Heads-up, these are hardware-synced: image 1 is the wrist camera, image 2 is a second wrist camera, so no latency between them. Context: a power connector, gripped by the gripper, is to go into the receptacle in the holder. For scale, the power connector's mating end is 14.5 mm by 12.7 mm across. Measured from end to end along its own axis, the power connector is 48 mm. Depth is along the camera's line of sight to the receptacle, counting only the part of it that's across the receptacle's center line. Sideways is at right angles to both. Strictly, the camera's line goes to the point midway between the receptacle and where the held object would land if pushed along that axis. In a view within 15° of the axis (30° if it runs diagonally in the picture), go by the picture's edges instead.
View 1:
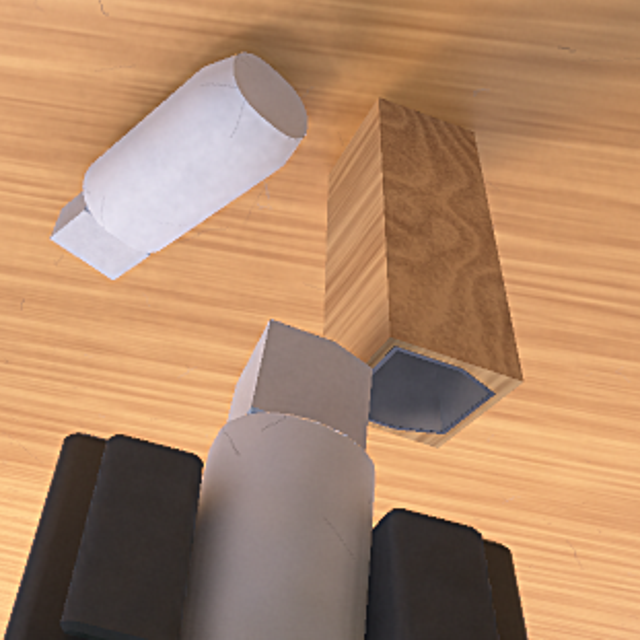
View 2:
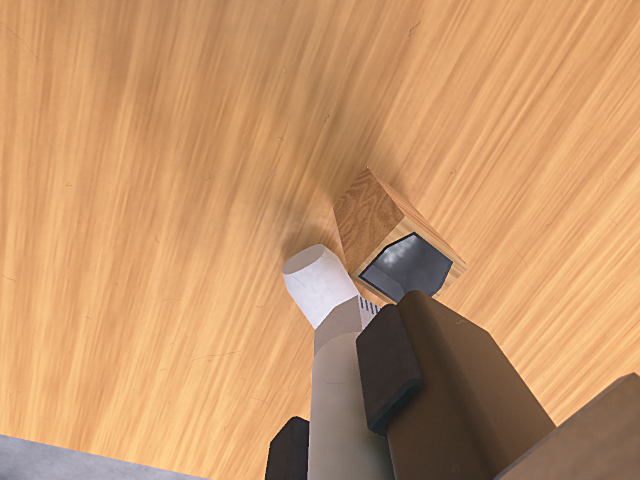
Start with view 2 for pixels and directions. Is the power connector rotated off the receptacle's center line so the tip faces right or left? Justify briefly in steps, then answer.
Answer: Tip at [359, 324]
20 mm back along its center line: [369, 407]
If it were straight, that would be at [377, 400]
The difference has a component of 9.8 px left
At about 6.12 px/mm, that's 9.8 / 6.12 = 1.6 mm
Its tail end leans asin(1.6 / 20) = 5° that way, so its tip points right
Answer: right
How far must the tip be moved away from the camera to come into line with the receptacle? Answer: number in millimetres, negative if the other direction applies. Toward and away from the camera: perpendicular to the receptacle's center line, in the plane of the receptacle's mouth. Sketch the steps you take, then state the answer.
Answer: View 2: tip at [359, 324], receptacle at [409, 272]
View 1: tip at [304, 370], receptacle at [415, 397]
Let g be the gap along the axis, d the offset away from view 2's camera, and s the offset to the right in view 2
s ≈ -13.6 mm
In view 2 it looks 4.8 mm out along the axis: 0.54 g + 0.83 d + 0.14 s = 4.8
In view 1 it looks -2.8 mm out along the axis: 0.85 g + 0.25 d + 0.46 s = -2.8
Solving: g = 2.1 mm, d = 6.7 mm
Answer: -6.7
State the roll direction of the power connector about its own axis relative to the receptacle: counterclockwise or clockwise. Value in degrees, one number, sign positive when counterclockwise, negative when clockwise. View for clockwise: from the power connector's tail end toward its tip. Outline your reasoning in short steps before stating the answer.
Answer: Across its tip, its midline runs from [331, 310] to [386, 338]
Matched to the receptacle, that would run from [332, 308] to [384, 340]
So it's rolled about 5° counterclockwise
Answer: 5
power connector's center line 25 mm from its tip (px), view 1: [266, 597]
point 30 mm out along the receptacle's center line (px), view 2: [472, 383]
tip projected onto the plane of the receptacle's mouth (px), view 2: [358, 318]
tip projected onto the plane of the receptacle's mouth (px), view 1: [304, 354]
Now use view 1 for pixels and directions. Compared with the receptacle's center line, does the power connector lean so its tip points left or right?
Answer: right
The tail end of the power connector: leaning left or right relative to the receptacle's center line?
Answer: left
